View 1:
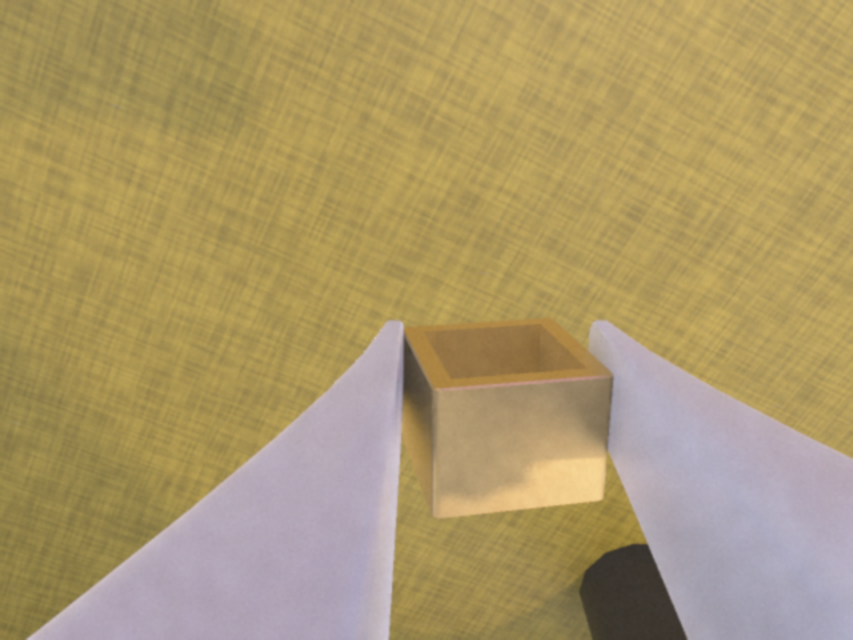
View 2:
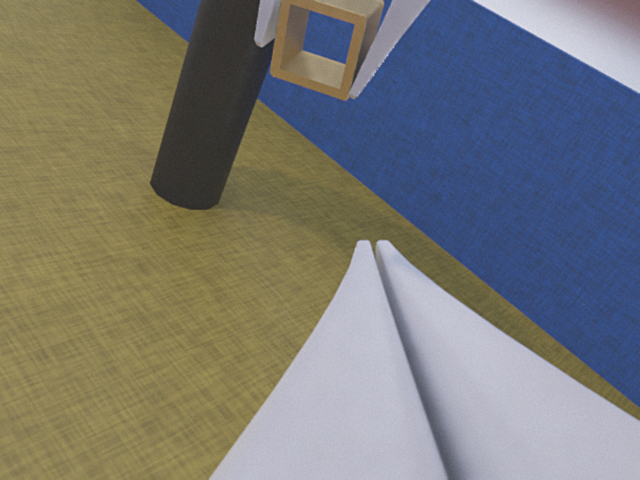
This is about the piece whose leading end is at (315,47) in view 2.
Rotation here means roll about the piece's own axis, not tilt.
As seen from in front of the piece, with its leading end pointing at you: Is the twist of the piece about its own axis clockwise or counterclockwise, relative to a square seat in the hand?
Counterclockwise
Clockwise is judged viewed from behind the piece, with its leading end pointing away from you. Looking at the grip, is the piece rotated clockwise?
Yes
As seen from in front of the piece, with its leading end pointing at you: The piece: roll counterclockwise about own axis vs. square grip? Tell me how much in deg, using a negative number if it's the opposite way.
+11
